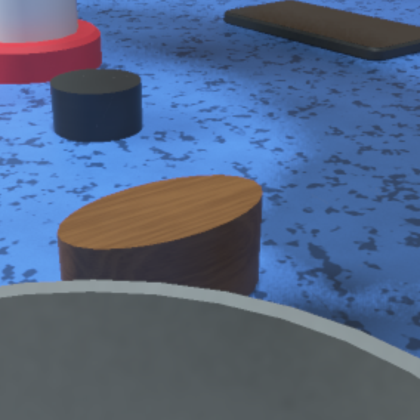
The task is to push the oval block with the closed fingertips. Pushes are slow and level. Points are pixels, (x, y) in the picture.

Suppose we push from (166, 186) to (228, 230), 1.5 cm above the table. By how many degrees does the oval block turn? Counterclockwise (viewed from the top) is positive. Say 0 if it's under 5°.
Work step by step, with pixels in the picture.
In the picture, it goes mostly right.
The center of mass is at (165, 254).
The push's line passes above the center of mass.
Pushing right, above the center of mass, turns it clockwise.
Answer: -18
